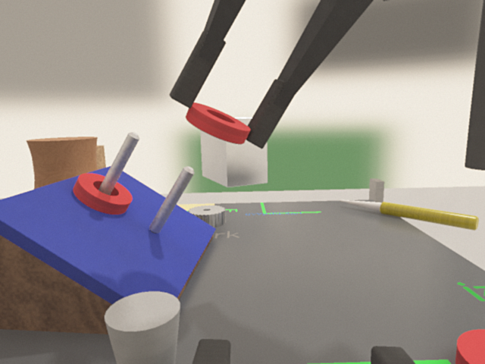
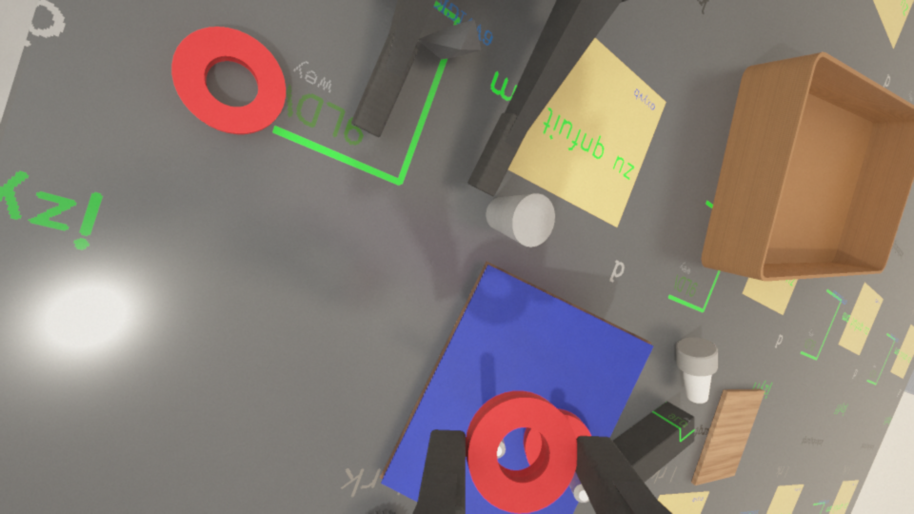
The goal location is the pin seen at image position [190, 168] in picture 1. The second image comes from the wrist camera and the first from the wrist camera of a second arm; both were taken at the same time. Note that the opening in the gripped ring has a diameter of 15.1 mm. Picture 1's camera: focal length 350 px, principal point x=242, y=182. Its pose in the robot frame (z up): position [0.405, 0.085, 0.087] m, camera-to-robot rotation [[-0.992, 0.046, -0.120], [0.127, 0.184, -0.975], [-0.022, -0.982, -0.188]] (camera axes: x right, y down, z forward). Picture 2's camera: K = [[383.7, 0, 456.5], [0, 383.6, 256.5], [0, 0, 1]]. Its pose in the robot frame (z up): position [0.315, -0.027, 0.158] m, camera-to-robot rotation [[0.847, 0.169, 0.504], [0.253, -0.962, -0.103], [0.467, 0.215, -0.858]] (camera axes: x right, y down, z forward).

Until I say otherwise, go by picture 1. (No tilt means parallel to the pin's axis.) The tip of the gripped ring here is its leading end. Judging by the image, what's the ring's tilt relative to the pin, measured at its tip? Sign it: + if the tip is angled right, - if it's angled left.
7°
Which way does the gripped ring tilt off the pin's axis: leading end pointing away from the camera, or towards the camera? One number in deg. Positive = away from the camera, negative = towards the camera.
+4
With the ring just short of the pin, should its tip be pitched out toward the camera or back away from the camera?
Out toward the camera
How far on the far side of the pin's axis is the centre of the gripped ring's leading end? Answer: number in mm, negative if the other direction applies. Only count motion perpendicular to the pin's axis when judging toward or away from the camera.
-15.4
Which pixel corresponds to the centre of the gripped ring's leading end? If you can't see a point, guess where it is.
x=215, y=129
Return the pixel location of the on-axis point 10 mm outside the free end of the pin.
x=199, y=152
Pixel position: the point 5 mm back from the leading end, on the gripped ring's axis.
x=219, y=120
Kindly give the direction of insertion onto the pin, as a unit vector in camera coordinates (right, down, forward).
[-0.52, 0.83, 0.22]
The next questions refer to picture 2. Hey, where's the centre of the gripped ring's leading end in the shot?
x=516, y=443
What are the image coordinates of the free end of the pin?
x=496, y=451
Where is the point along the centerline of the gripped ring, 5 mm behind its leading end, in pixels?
x=521, y=451
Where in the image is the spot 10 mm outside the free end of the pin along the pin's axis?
x=498, y=465
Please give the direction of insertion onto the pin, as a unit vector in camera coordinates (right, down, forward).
[0.02, 0.03, 1.00]
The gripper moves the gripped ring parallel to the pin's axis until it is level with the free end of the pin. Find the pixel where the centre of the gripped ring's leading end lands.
x=507, y=410
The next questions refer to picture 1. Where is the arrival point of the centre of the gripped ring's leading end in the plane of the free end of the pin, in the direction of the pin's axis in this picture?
x=188, y=175
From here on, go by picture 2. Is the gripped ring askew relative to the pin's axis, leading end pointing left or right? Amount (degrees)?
Left, 8°
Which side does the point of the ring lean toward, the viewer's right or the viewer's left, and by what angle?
The viewer's left, 8°
